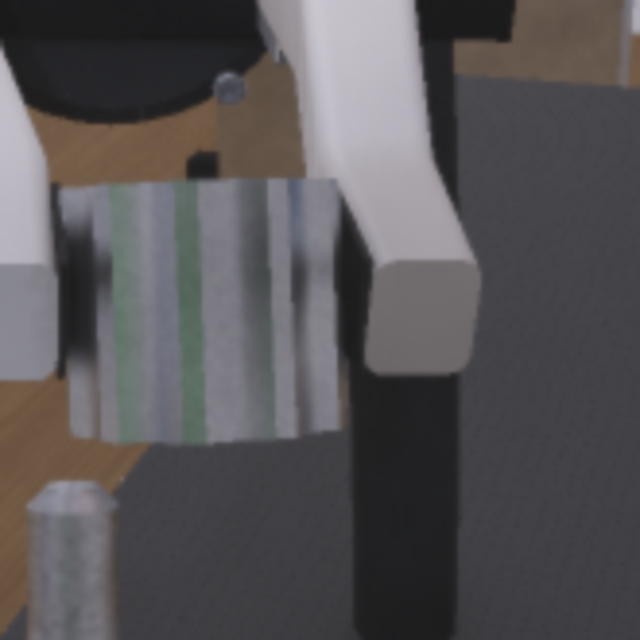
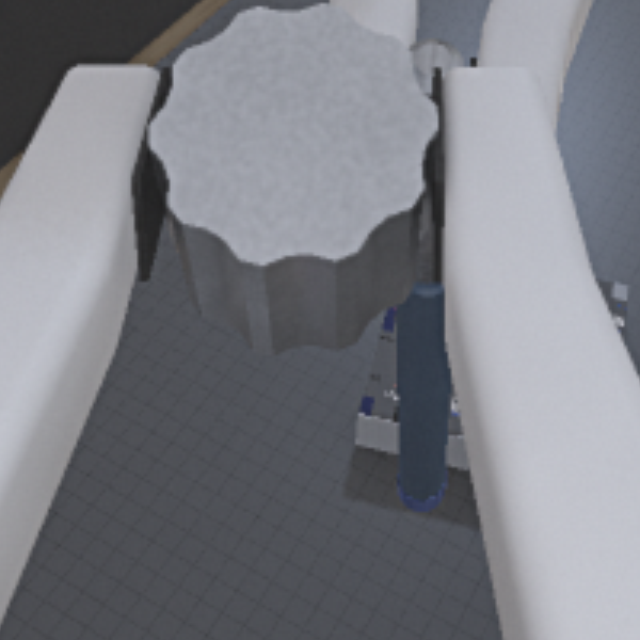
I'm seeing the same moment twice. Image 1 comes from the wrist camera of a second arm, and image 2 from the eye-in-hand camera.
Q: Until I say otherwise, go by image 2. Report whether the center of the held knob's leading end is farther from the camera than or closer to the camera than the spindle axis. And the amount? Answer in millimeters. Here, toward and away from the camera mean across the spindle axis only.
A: Closer, 18.9 mm

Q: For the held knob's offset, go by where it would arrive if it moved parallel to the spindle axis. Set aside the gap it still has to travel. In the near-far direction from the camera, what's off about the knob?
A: It's too near the camera.

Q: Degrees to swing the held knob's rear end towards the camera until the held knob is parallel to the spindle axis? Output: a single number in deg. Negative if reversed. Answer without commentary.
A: -2.7

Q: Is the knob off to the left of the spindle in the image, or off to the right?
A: It's off to the left.

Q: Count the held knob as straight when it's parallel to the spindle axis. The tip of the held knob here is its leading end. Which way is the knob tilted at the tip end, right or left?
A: Left

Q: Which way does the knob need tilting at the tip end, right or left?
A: Right
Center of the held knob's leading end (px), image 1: x=209, y=427
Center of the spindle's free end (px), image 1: x=73, y=485
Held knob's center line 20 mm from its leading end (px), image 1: x=200, y=197
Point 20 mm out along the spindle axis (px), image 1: x=72, y=217
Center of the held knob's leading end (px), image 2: x=301, y=226
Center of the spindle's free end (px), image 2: x=432, y=58
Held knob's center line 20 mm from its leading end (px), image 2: x=295, y=131
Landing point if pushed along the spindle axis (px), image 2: x=301, y=232
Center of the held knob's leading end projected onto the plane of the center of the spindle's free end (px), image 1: x=209, y=440
